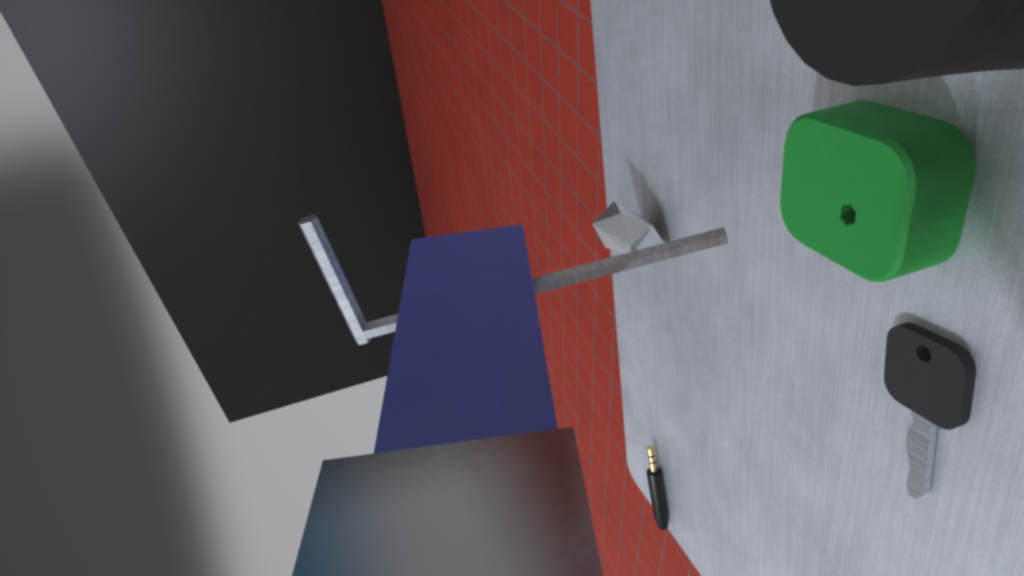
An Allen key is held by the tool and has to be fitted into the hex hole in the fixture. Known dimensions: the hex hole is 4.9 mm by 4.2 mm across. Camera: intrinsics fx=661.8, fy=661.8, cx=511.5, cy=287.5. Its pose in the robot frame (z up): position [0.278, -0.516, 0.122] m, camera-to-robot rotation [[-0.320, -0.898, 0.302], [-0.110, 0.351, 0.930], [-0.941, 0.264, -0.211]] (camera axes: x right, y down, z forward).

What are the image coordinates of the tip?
[724, 235]

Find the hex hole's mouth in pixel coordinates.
[846, 214]

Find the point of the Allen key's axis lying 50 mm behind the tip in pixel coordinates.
[494, 296]

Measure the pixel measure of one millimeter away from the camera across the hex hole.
3.3

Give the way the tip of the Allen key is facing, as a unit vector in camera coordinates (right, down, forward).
[0.96, -0.26, -0.08]

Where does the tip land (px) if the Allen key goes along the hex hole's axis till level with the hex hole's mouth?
[837, 203]

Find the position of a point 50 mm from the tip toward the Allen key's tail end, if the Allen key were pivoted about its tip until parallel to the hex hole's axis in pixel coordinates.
[498, 299]

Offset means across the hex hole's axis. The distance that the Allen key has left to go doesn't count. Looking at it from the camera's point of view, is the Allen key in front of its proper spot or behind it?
behind

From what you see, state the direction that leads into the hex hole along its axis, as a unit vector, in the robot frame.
[0.00, 0.00, -1.00]

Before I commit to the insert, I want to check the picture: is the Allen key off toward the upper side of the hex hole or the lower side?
It's off toward the upper side in the picture.

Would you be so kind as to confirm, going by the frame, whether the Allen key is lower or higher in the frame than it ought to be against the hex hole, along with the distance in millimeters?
Higher, 3 mm

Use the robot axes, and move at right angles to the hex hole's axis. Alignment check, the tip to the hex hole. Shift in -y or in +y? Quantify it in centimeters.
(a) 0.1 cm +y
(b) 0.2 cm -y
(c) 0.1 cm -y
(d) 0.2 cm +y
c

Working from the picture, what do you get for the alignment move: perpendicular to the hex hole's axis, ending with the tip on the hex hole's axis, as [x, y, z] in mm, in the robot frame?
[-3.2, -0.7, 0.0]

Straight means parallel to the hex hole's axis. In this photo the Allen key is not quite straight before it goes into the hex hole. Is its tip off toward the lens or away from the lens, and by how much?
Toward the lens, 17°

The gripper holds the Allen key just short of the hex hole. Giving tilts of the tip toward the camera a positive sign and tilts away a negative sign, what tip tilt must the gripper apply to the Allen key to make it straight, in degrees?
-17°

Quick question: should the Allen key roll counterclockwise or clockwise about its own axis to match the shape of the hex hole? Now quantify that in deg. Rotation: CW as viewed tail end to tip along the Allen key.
0 degrees
